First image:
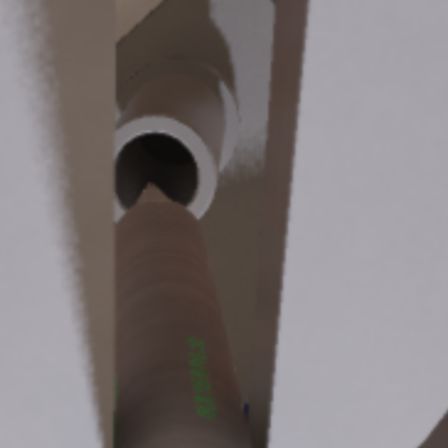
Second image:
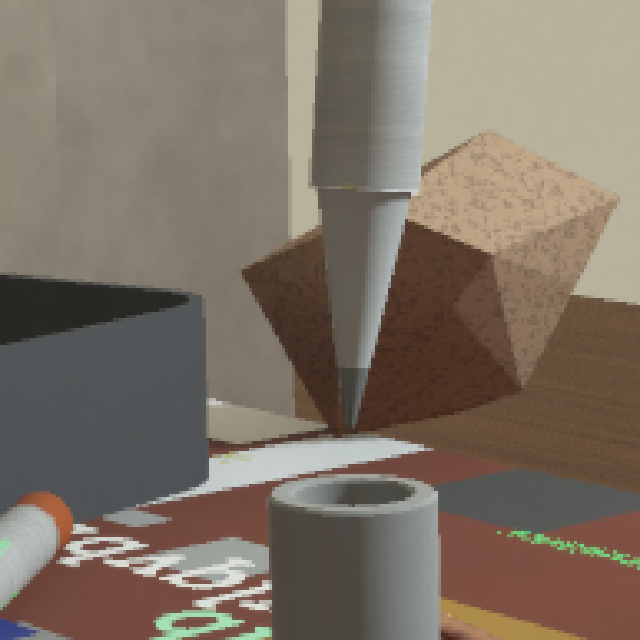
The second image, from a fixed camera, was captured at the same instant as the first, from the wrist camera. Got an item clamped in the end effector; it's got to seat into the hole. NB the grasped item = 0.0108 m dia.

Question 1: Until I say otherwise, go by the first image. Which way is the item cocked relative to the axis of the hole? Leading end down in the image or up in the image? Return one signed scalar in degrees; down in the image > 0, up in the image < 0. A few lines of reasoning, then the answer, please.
Leading end at (150, 187)
50 mm back along its center line: (168, 343)
If it were straight, that would be at (100, 312)
The difference has a component of 29.6 px down in the image
At about 10.26 px/mm, that's 29.6 / 10.26 = 2.9 mm
Its rear end leans asin(2.9 / 50) = 3° that way, so its leading end points up in the image
Answer: -3
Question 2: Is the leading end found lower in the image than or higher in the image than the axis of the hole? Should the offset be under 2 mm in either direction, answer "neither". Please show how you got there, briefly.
Leading end at (150, 187), hole at (154, 177)
Gap along the axis ≈ 6.7 mm
Pushed straight in, it lands at (155, 175)
Its miss has a component of 1.7 px up in the image
Scale that way ≈ 7.45 px/mm
Offset = 1.7 / 7.45 = 0.2 mm
Answer: neither
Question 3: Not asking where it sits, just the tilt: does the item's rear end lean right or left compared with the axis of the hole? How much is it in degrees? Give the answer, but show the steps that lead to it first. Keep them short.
Leading end at (150, 187)
50 mm back along its center line: (168, 343)
If it were straight, that would be at (100, 312)
The difference has a component of 68.6 px right
At about 10.76 px/mm, that's 68.6 / 10.76 = 6.4 mm
Its rear end leans asin(6.4 / 50) = 7° that way, so its leading end points left
Answer: Right, 7°
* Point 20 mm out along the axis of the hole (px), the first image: (139, 214)
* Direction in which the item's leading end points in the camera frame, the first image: [0.00, -0.51, 0.86]
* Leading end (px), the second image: (349, 425)
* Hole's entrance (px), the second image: (352, 492)
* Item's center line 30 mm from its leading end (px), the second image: (368, 118)
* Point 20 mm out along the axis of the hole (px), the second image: (349, 291)
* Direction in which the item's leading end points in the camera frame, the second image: [-0.06, 1.00, 0.08]
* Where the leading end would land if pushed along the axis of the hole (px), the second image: (350, 491)
